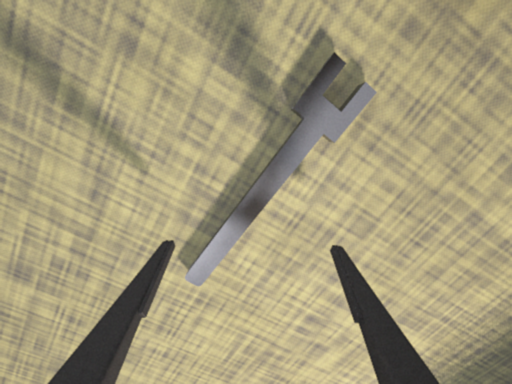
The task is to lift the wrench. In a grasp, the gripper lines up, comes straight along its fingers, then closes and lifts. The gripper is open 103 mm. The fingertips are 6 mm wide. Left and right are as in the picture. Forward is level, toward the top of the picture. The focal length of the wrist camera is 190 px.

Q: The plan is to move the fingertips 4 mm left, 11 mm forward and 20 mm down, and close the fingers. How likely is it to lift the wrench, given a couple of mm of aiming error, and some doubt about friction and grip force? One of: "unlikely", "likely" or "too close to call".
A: unlikely
